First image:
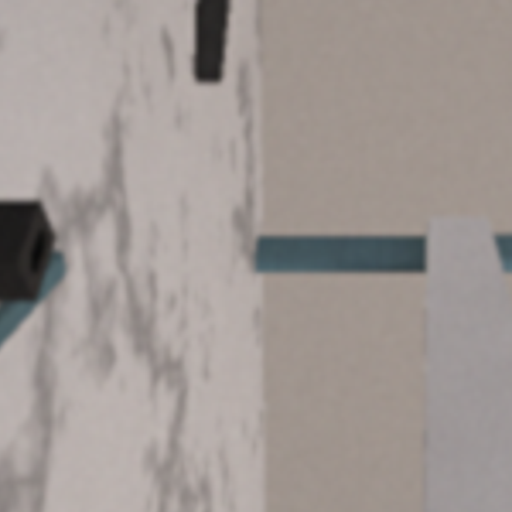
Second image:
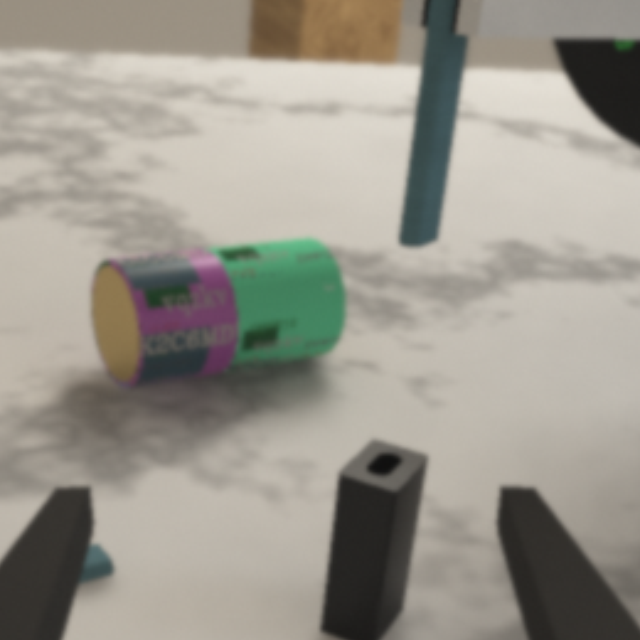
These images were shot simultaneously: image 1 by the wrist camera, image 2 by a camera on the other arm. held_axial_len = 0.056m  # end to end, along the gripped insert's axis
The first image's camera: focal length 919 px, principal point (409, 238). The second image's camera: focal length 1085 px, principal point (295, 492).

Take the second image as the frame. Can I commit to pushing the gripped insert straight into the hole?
Not yet. Roll the gripped insert 9 degrees counterclockwise, as seen from its tail end. Move the gripped insert 0.9 mm toward the camera. Then guide it straight in.
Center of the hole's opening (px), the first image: (38, 250)
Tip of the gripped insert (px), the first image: (257, 254)
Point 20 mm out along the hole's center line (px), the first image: (149, 250)
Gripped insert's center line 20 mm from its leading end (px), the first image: (367, 253)
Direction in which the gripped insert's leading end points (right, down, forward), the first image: [-1.00, 0.00, -0.02]
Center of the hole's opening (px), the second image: (384, 464)
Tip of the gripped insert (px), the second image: (418, 240)
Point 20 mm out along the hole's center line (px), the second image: (399, 358)
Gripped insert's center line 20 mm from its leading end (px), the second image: (437, 108)
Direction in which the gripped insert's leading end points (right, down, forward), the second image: [-0.08, 0.86, 0.50]
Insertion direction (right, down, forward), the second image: [-0.08, 0.86, 0.50]
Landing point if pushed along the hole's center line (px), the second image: (386, 461)
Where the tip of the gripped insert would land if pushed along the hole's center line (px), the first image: (37, 254)
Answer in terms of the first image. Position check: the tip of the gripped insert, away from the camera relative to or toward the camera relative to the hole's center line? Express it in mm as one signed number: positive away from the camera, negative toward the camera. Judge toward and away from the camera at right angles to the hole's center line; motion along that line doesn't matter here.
-0.6
